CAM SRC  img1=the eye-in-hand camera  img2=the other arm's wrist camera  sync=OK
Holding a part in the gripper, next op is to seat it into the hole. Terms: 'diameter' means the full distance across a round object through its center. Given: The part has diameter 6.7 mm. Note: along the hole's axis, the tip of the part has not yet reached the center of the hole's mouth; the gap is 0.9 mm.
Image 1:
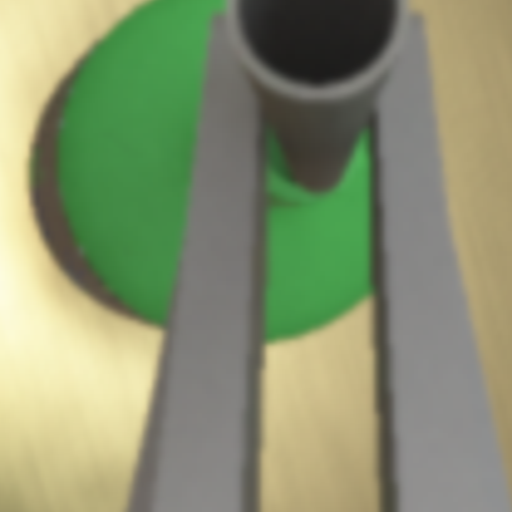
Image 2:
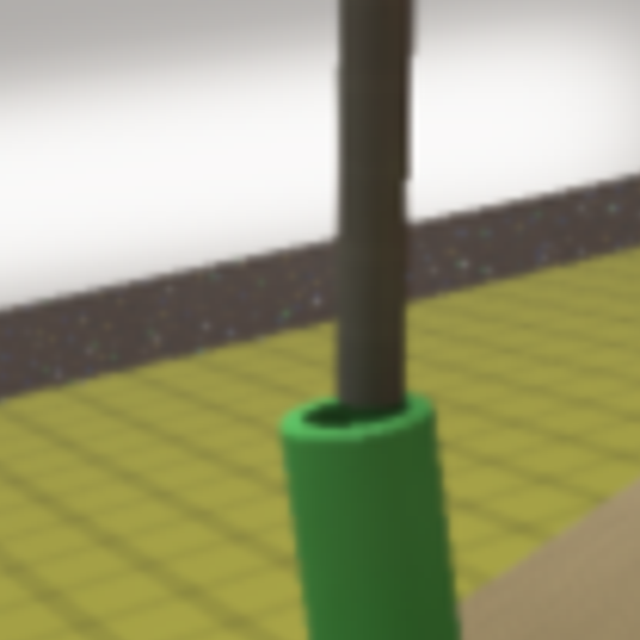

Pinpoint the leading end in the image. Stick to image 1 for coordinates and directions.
(318,167)
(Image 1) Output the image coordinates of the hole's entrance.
(306,144)
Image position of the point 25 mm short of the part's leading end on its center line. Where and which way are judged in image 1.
(318,158)
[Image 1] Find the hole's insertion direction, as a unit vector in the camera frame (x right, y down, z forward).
[-0.24, 0.07, 0.97]
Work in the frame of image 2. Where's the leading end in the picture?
(370,393)
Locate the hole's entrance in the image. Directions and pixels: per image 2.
(356,411)
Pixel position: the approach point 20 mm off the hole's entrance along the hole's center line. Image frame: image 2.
(328,197)
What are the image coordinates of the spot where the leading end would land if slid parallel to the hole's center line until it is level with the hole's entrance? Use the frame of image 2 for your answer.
(371,402)
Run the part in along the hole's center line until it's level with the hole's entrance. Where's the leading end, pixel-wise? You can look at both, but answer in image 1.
(316,167)
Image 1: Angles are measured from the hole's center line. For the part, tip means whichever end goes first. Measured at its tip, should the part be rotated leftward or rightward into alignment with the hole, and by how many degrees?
Leftward, 12°
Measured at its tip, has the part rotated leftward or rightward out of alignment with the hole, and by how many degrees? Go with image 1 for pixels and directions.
Rightward, 12°
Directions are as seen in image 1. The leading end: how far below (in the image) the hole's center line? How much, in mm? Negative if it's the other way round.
+3
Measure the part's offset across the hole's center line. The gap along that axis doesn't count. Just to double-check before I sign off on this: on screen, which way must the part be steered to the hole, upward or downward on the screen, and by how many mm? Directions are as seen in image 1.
Upward, 3 mm
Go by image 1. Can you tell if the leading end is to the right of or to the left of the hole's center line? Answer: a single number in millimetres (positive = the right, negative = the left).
+1
